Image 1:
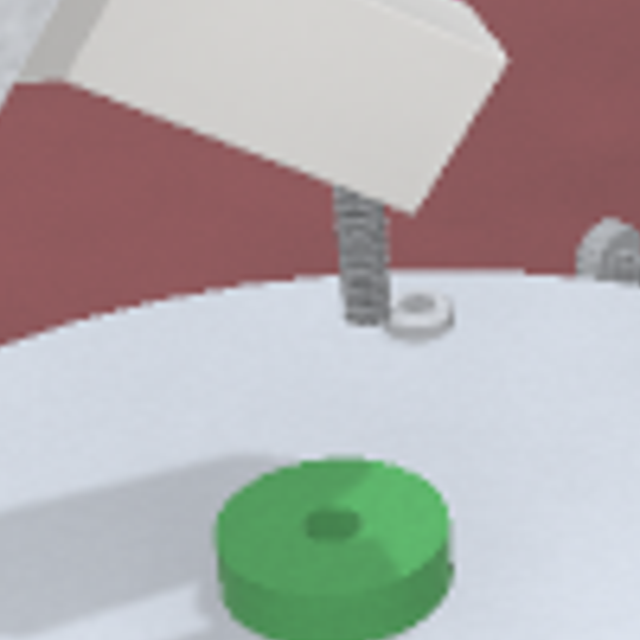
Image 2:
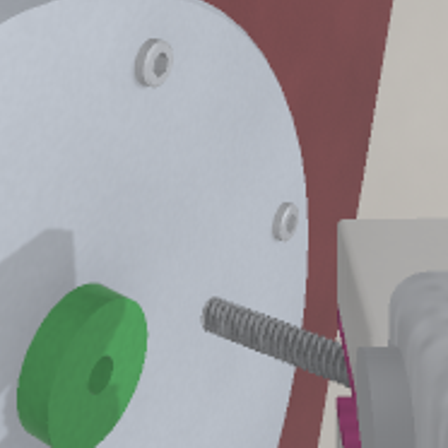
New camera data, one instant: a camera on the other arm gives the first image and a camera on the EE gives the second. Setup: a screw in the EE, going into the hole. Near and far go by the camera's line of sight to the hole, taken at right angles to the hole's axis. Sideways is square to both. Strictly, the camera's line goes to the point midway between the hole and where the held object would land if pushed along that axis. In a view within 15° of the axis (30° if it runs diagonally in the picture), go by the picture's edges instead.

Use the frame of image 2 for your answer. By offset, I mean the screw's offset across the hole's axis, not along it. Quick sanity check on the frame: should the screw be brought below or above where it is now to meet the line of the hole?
Below

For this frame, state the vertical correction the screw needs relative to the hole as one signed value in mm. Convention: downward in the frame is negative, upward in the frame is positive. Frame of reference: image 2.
-9 mm

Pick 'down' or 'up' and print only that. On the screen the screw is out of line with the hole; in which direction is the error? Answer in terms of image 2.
up

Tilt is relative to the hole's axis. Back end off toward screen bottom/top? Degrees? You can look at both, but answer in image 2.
Toward screen top, 3°

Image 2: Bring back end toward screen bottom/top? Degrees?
Toward screen bottom, 3°
